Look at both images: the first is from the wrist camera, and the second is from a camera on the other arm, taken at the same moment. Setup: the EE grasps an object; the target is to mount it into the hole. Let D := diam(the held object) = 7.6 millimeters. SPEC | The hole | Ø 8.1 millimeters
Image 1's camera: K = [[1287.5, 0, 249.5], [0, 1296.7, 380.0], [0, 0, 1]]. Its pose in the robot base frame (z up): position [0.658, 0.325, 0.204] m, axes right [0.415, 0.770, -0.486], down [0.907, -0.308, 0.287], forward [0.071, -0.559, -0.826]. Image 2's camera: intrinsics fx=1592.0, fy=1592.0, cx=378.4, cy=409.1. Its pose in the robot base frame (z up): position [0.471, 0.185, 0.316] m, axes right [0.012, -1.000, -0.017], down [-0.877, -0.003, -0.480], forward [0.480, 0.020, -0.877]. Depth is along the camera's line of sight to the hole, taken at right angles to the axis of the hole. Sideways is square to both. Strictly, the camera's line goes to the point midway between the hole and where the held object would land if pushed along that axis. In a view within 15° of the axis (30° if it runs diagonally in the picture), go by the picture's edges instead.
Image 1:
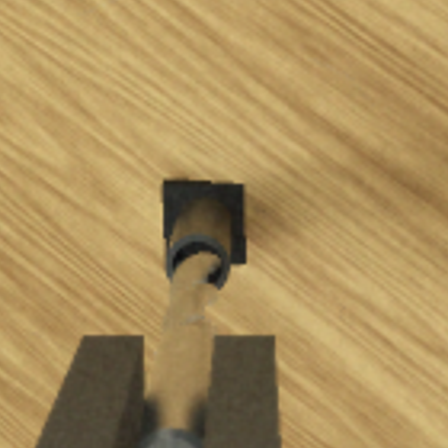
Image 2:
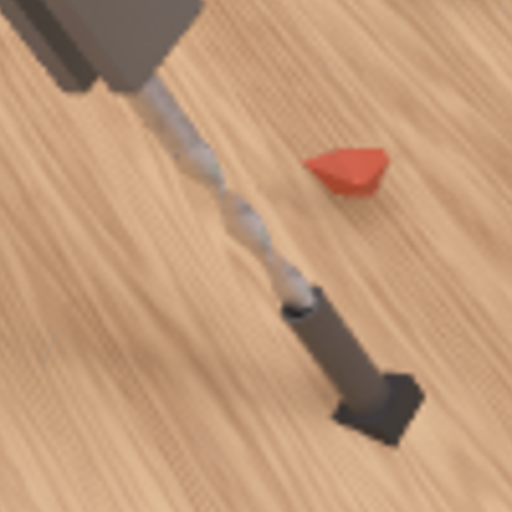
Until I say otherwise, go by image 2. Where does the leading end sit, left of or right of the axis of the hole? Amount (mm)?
0.1 mm left
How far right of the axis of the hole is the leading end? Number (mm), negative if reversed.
-0.1
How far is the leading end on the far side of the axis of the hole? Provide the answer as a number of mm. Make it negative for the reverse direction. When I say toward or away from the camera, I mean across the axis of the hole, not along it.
0.0
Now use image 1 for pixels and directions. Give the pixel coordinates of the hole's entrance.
(197, 266)
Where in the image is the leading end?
(197, 265)
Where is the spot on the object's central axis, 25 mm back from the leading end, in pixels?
(192, 306)
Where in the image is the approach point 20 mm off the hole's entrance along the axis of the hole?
(192, 298)
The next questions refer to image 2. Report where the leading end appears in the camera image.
(301, 303)
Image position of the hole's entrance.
(301, 303)
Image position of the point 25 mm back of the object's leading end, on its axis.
(241, 221)
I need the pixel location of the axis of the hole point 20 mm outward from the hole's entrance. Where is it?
(254, 238)
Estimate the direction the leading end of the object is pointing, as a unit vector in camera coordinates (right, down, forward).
[0.45, 0.61, 0.65]
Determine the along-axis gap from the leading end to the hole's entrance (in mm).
0.2
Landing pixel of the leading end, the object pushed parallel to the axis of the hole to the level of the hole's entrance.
(301, 303)
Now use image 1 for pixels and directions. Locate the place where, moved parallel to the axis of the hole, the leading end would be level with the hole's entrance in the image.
(197, 265)
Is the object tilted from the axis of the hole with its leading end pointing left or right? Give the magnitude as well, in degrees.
0 degrees
